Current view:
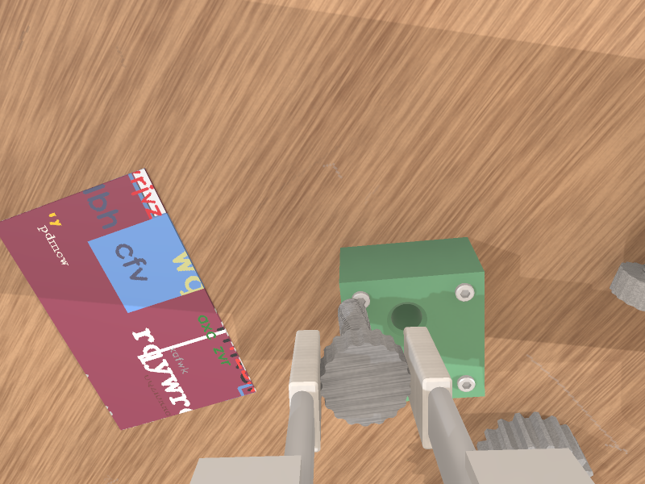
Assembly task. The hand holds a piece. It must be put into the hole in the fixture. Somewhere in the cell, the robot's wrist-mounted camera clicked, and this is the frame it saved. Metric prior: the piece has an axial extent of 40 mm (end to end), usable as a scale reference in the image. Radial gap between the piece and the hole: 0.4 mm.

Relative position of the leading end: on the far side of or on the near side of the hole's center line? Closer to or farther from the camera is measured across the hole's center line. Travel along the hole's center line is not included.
Near side

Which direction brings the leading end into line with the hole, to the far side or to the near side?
Far side

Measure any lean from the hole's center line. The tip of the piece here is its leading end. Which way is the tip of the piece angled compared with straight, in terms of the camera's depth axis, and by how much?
Away from the camera, 7°

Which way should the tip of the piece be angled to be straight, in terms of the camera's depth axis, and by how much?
Toward the camera, 7°

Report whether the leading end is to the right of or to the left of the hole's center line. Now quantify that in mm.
15.0 mm left

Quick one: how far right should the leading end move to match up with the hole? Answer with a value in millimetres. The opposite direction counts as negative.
+15.0
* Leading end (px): (351, 311)
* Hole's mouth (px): (407, 319)
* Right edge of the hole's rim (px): (422, 318)
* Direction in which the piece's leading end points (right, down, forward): [-0.02, -0.26, 0.96]
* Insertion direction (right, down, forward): [0.04, -0.39, 0.92]
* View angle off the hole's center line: 31°
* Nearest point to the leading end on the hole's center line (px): (408, 325)
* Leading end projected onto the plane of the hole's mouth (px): (351, 305)
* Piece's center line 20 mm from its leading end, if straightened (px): (352, 352)
